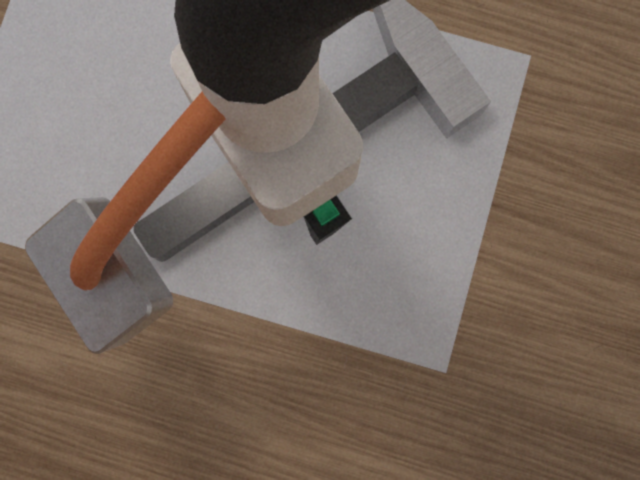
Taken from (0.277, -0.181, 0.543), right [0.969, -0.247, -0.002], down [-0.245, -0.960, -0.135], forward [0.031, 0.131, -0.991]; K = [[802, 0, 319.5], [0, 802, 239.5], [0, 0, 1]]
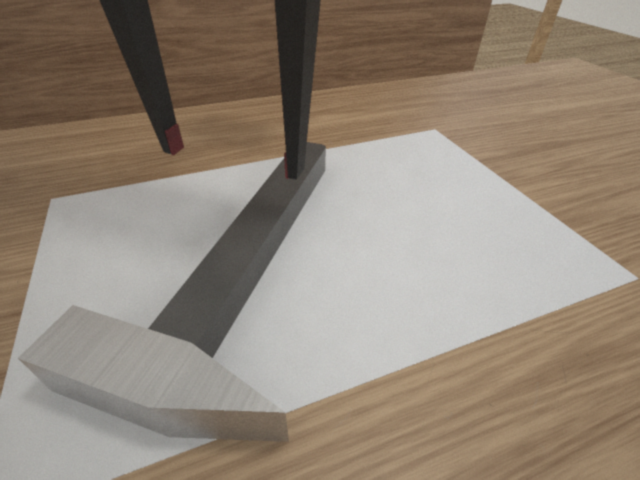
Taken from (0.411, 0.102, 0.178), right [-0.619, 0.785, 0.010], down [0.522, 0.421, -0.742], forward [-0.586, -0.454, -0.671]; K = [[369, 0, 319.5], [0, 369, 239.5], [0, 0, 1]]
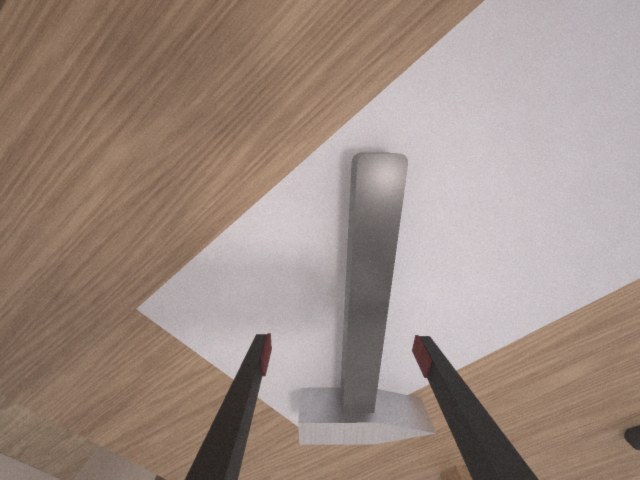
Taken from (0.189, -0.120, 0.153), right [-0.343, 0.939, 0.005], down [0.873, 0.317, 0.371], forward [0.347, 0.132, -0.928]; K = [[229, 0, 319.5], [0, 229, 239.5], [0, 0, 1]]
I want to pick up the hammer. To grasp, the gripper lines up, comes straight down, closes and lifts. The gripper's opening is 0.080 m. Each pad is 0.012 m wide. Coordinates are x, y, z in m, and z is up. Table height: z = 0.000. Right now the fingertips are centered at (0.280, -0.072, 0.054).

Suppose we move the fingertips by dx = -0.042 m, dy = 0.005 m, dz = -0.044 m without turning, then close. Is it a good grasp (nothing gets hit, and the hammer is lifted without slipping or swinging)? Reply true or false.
false

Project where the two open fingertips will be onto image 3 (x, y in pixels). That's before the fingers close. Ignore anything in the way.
(307, 247) and (424, 249)

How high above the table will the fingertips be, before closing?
0.010 m

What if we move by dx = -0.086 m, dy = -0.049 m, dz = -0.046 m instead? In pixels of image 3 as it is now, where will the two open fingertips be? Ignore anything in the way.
(245, 153) and (380, 156)

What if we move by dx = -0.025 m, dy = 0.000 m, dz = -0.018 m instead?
(288, 287) and (421, 289)
